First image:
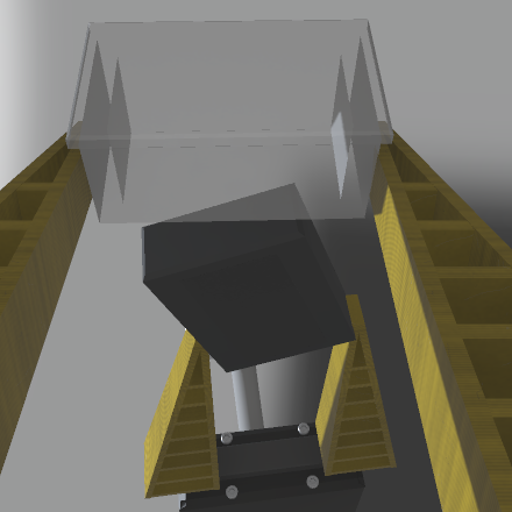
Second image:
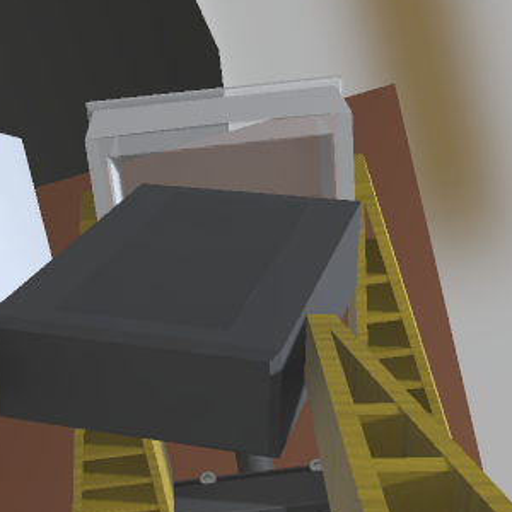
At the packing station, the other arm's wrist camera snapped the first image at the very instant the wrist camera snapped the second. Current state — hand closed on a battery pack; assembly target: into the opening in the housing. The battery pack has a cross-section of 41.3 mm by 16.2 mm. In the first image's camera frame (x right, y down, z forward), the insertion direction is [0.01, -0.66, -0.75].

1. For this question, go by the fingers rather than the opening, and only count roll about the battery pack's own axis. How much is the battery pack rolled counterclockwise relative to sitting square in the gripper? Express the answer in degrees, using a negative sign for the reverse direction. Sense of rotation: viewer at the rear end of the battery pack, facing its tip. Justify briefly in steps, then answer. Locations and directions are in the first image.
Across its tip, its midline runs from (144, 250) to (293, 207)
Square in the fingers, that would run from (144, 250) to (293, 207)
So it's rolled about 0°
Answer: 0
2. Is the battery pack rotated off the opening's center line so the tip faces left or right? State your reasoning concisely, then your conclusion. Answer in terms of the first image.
Tip at (217, 229)
50 mm back along its center line: (274, 314)
If it were straight, that would be at (222, 325)
The difference has a component of 52.5 px right
At about 3.35 px/mm, that's 52.5 / 3.35 = 15.7 mm
Its rear end leans asin(15.7 / 50) = 18° that way, so its tip points left
Answer: Left
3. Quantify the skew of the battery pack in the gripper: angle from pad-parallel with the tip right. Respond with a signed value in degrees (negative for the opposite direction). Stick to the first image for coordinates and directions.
-18
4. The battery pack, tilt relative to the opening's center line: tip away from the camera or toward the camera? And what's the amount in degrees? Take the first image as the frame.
2° toward
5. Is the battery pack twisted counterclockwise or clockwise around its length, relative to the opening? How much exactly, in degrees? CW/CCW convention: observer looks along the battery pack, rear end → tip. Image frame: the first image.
5° clockwise
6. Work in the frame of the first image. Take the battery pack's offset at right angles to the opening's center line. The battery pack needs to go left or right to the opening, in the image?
Right
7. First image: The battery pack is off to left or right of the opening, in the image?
Left
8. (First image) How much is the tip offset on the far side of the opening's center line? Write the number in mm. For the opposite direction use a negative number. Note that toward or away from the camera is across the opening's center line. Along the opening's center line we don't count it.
0.5
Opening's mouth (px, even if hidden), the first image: (231, 166)
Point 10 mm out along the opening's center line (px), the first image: (232, 194)
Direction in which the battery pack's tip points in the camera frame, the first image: [-0.30, -0.59, -0.75]
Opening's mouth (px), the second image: (224, 194)
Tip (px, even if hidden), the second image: (249, 231)
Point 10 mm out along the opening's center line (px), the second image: (226, 210)
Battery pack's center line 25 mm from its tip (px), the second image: (211, 281)
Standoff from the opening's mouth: 24.3 mm
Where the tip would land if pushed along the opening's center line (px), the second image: (242, 191)
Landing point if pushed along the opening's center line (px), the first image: (214, 165)
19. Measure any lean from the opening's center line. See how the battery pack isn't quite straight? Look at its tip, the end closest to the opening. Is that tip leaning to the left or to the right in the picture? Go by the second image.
Right
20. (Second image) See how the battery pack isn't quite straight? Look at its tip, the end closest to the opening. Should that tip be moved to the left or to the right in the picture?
Left
